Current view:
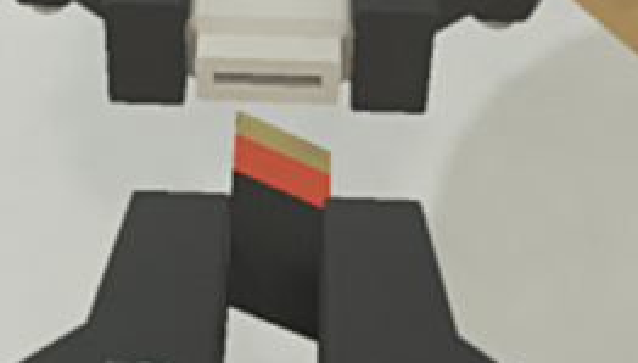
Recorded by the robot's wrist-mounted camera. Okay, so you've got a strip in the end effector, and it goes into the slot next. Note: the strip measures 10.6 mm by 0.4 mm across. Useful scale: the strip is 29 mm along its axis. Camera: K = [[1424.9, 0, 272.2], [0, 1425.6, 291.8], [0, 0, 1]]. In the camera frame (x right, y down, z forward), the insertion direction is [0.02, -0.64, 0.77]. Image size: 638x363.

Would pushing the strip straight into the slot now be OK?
Not yet. Roll the strip 26° counterclockwise, as seen from its rear end. Move the strip 2 mm left and 1 mm away from the camera. Then push it straight in.
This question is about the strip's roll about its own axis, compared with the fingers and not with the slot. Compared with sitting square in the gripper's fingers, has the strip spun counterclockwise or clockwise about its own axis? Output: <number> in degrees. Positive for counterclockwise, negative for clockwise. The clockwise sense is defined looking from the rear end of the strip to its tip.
-26
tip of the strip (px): [283, 132]
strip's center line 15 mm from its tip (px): [281, 223]
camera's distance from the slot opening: 15.6 cm
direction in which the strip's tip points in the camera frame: [0.02, -0.65, 0.76]
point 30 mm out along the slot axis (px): [259, 252]
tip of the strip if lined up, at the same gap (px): [264, 143]
